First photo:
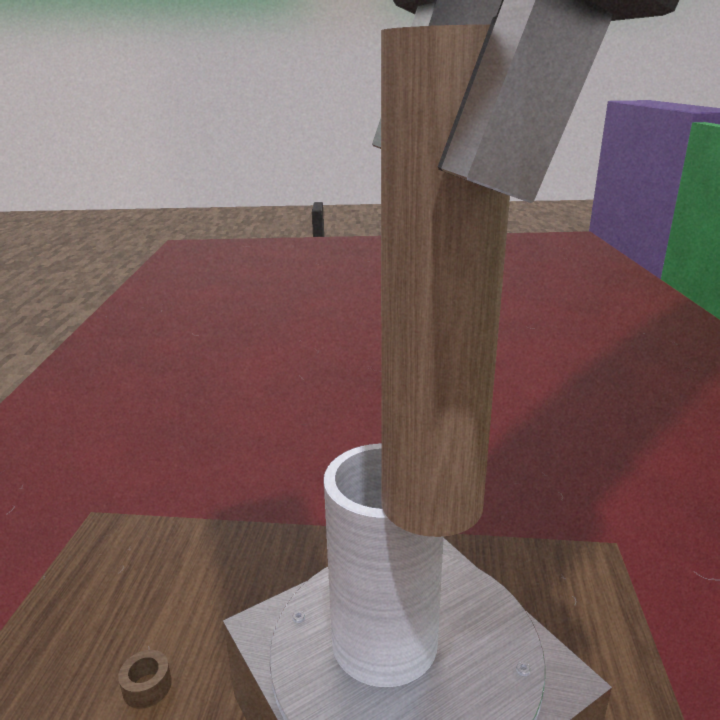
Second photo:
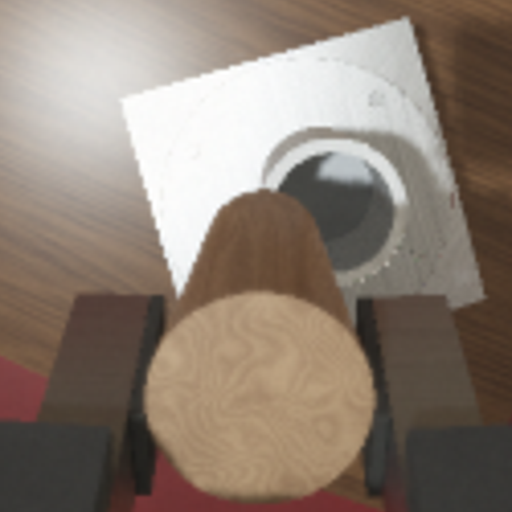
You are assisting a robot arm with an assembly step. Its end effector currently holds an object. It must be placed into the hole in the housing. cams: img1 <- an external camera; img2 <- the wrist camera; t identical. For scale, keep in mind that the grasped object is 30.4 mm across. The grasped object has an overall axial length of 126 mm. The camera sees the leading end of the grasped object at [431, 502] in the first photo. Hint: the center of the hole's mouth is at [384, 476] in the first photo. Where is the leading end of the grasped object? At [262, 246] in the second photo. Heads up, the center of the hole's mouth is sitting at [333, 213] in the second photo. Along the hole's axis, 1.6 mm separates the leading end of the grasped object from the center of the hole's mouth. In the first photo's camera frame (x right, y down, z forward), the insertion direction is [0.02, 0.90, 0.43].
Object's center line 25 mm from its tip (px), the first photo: [434, 431]
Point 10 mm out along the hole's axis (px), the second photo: [336, 218]
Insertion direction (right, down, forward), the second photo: [0.01, 0.04, 1.00]
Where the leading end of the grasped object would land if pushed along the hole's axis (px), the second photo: [262, 245]
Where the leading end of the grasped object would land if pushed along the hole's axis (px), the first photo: [431, 506]
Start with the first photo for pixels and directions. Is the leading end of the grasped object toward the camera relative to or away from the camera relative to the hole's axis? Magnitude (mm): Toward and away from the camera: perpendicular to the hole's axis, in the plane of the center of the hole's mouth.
14 mm toward
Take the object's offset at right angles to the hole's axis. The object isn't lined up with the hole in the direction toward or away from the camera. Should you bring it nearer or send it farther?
Farther
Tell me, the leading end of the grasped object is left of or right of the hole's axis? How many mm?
15 mm right
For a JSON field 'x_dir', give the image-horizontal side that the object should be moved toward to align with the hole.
left
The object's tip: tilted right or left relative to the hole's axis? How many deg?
0°
